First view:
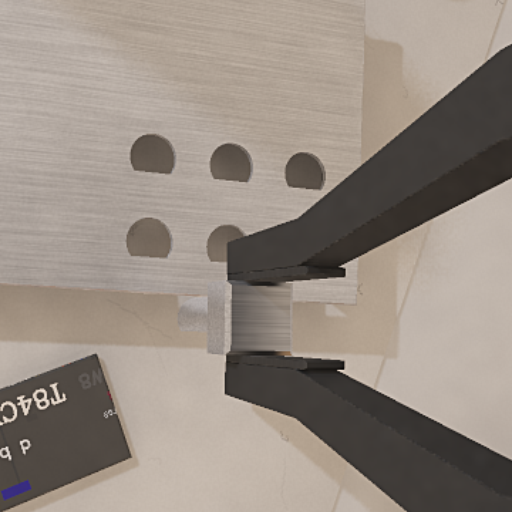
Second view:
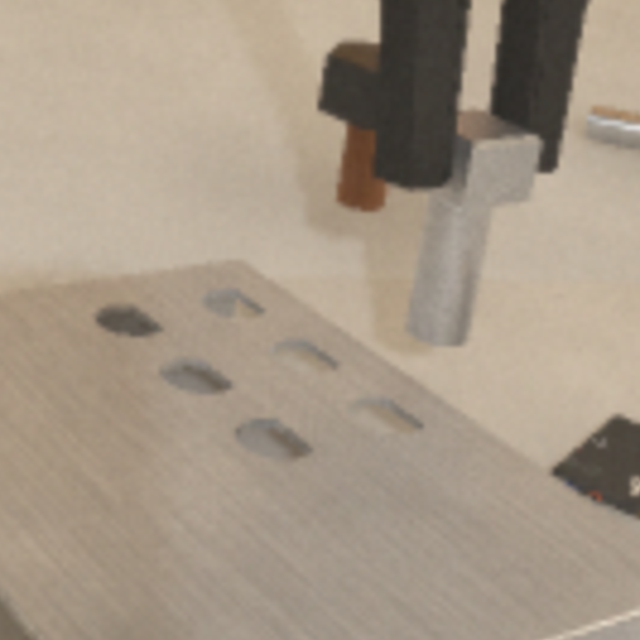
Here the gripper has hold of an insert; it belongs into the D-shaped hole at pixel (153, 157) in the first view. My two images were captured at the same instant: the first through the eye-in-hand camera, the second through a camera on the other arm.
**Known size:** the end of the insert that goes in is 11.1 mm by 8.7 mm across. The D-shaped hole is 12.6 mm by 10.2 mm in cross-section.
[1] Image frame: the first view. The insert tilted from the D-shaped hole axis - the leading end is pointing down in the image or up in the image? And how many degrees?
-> 0 deg

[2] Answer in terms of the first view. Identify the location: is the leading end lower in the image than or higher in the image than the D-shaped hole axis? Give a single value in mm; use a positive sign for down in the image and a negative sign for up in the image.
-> +42.9
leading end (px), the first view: (197, 319)
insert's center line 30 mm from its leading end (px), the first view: (246, 318)
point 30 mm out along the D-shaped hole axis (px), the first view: (193, 131)
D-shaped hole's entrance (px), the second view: (275, 438)
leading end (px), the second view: (436, 332)
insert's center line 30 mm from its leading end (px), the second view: (467, 168)
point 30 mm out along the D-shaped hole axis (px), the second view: (302, 259)
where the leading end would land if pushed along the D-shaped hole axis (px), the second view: (430, 364)
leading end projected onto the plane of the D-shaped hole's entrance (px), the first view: (189, 319)

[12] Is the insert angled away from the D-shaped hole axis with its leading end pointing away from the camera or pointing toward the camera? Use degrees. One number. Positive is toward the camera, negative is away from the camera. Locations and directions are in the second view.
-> 0
